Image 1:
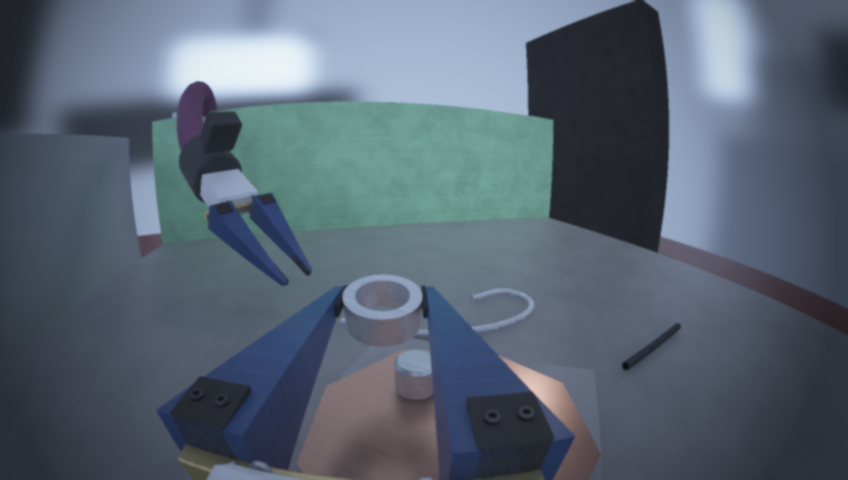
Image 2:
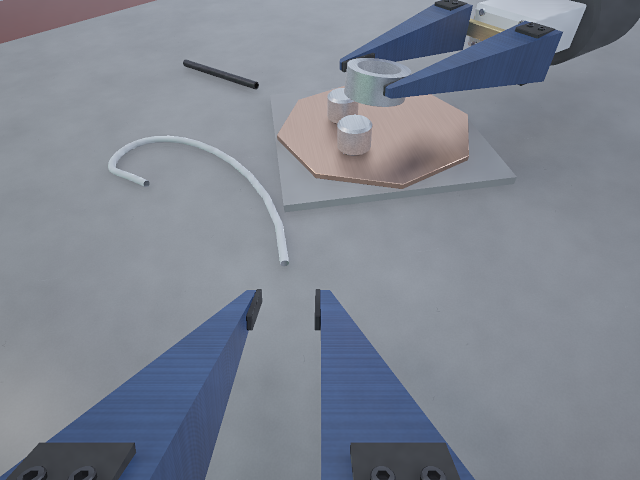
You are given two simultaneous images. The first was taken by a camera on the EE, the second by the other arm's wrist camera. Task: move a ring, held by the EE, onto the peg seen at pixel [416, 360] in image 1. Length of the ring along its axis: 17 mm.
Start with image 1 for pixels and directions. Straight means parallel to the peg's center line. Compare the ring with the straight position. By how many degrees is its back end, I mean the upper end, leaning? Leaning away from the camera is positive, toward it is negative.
-9°
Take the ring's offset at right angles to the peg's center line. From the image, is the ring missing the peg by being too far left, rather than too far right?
Yes
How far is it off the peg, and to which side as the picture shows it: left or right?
17.9 mm to the left
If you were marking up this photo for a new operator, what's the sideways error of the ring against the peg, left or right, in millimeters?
Left, 17.9 mm
